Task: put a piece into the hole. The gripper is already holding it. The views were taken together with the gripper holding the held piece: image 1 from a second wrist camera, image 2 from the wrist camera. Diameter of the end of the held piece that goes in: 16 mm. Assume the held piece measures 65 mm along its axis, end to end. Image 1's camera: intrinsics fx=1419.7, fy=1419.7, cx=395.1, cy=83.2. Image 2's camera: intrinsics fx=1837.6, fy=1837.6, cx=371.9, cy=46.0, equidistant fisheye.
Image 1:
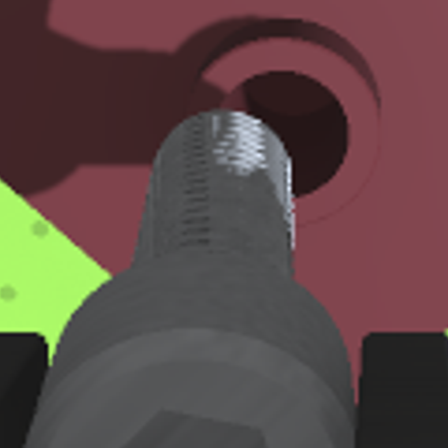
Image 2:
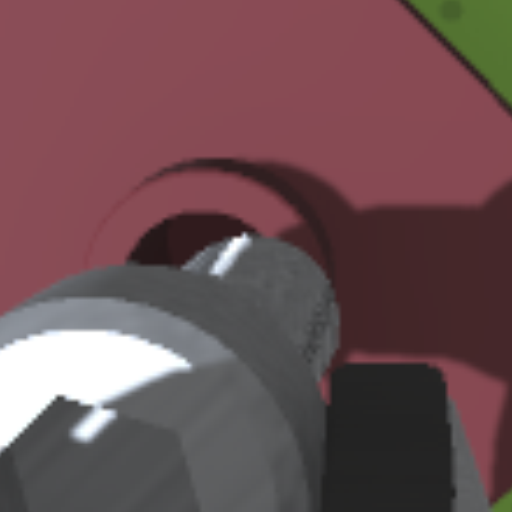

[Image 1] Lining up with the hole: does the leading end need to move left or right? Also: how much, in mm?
right, 6 mm
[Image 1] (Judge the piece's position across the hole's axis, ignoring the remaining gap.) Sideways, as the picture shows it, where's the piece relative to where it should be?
Too far left
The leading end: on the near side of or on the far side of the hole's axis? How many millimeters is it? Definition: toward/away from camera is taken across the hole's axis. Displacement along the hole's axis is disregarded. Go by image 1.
far side, 2 mm
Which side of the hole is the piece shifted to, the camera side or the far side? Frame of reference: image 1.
The far side, 2 mm.
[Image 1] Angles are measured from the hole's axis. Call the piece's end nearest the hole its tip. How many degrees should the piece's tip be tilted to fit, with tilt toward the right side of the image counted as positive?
3°
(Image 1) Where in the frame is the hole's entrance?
(281, 135)
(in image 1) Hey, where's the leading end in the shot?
(222, 171)
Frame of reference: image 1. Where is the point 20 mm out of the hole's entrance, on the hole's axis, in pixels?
(272, 192)
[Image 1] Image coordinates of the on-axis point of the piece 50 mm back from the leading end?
(202, 388)
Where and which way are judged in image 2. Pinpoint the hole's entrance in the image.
(204, 294)
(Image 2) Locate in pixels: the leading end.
(255, 317)
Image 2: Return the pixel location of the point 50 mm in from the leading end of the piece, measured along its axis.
(144, 450)
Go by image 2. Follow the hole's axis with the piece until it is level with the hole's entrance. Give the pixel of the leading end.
(266, 292)
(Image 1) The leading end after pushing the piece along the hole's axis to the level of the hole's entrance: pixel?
(231, 138)
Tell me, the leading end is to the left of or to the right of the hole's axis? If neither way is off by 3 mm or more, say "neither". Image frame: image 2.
right
